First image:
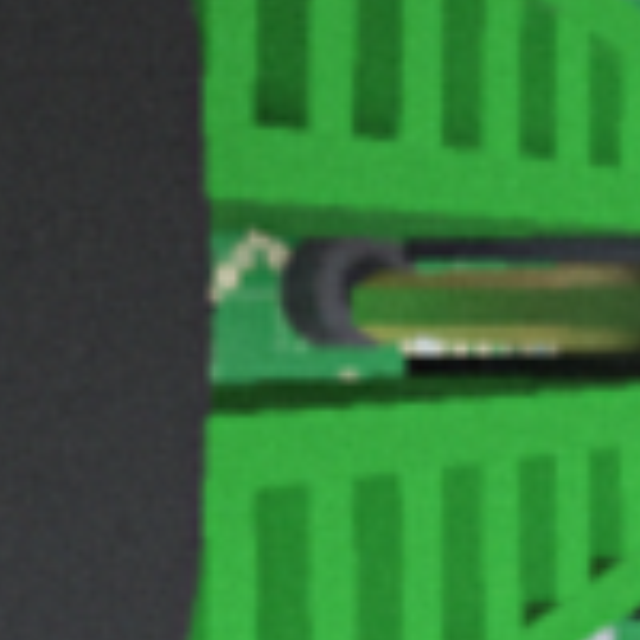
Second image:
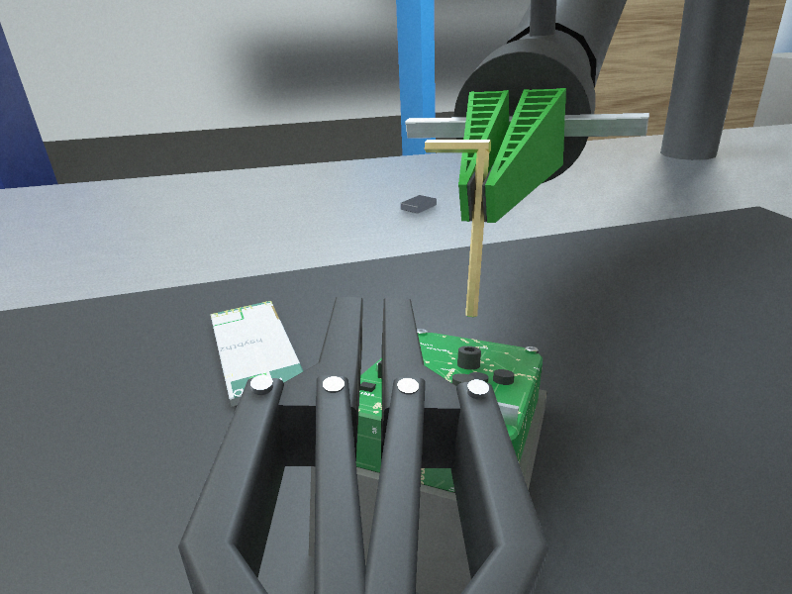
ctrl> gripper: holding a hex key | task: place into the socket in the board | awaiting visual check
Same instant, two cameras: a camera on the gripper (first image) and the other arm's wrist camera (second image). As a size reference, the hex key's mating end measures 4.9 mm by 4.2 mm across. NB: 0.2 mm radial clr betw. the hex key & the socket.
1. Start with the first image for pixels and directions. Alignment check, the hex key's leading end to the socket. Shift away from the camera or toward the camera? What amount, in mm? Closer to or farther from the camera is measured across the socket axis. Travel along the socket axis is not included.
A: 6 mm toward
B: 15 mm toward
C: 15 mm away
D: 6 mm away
D
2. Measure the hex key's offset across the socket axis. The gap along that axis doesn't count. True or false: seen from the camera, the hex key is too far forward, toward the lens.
True
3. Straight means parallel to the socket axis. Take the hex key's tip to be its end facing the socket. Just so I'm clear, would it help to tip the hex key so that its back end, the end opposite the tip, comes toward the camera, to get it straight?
No
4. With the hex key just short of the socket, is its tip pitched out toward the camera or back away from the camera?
Back away from the camera
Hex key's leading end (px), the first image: [379, 307]
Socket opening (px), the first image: [370, 287]
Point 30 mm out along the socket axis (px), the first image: [581, 268]
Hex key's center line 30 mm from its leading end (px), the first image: [573, 307]
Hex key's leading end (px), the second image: [471, 316]
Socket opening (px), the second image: [469, 349]
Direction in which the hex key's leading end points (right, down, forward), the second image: [-0.05, 0.99, 0.16]
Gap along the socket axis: 12 mm
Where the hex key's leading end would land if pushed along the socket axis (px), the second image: [469, 344]
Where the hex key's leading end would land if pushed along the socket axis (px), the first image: [304, 312]
